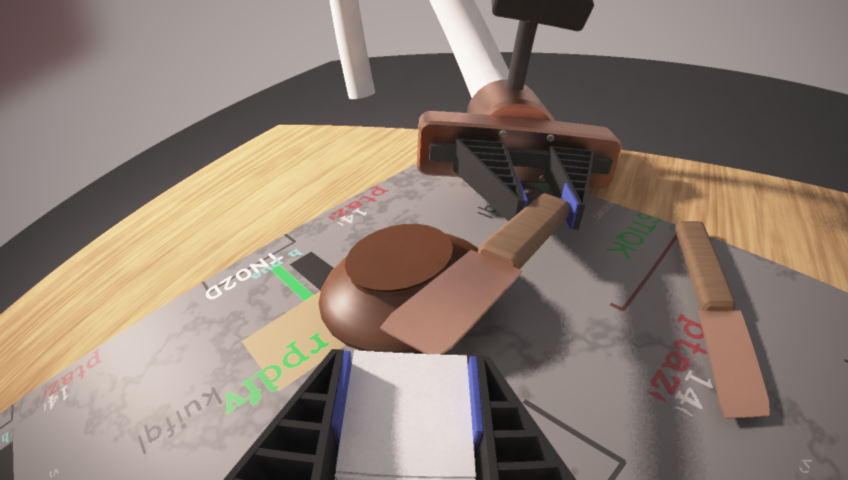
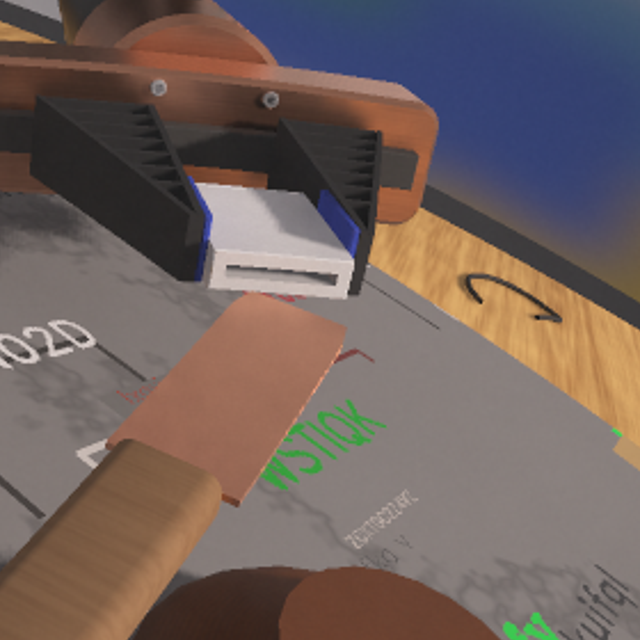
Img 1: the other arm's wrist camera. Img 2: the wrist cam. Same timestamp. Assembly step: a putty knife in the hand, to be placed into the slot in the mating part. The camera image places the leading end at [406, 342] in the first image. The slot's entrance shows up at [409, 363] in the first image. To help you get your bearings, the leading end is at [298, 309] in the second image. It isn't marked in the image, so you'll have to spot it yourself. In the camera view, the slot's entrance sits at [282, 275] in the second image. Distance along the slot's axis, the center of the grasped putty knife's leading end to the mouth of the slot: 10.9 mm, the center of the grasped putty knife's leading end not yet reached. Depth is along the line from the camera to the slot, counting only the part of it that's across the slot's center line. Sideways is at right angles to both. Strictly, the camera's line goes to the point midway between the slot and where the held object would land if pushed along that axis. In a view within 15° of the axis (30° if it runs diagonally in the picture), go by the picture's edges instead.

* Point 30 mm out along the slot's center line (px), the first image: [412, 298]
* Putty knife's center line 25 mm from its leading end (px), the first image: [447, 306]
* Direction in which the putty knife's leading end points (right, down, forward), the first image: [-0.56, 0.37, -0.74]
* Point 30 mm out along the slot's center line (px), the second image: [321, 342]
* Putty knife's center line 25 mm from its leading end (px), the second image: [258, 362]
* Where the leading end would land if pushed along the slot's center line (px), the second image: [285, 286]
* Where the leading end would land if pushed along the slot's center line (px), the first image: [405, 368]
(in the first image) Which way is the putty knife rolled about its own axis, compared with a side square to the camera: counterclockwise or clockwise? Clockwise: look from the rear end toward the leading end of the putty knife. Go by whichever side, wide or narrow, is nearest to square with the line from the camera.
Clockwise
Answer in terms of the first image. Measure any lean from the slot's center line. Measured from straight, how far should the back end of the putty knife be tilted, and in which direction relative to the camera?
5.1°, toward the camera
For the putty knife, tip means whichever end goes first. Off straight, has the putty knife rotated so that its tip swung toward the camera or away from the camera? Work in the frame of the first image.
Toward the camera
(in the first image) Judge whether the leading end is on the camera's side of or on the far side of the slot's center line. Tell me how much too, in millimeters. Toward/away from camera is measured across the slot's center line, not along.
2.8 mm to the far side
